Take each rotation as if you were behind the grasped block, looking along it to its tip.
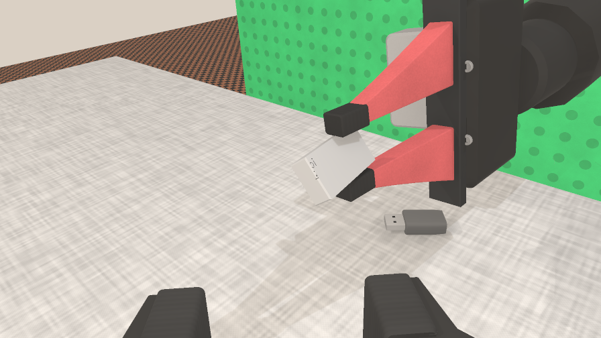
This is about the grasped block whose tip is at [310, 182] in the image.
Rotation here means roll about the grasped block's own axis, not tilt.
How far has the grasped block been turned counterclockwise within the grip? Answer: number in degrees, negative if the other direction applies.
-29
